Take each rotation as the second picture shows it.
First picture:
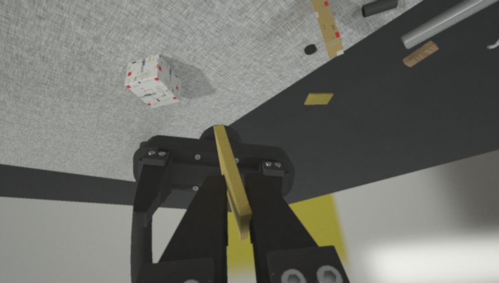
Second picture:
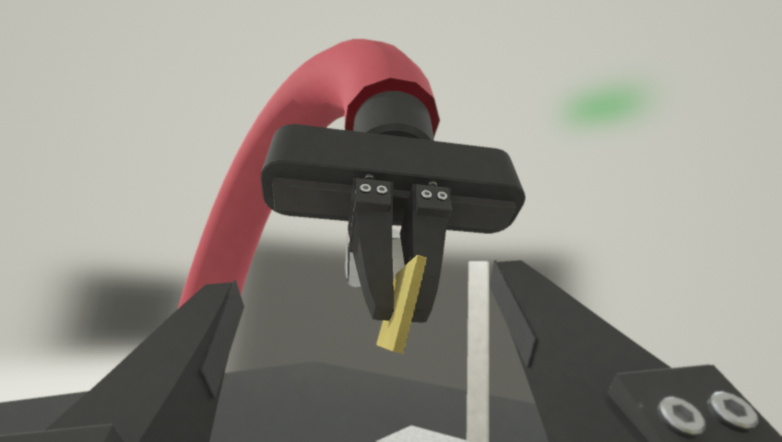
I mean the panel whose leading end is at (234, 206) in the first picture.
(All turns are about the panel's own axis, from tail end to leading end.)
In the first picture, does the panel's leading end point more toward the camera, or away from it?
away
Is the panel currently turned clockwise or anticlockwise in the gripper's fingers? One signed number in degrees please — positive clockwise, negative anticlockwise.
+12.7
